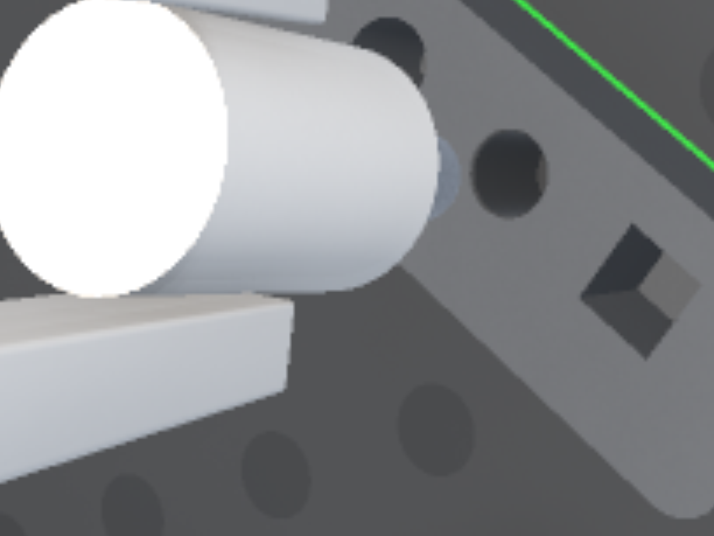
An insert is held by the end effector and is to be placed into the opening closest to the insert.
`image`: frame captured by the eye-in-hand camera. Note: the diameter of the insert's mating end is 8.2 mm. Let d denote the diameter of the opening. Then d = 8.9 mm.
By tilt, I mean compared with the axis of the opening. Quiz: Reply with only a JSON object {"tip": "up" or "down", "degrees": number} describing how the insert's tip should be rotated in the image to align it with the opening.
{"tip": "up", "degrees": 3}
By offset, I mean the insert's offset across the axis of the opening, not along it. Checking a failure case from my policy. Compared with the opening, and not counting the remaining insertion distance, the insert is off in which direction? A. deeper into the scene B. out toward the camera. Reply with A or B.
B
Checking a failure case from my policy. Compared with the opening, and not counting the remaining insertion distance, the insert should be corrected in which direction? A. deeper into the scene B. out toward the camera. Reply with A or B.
A
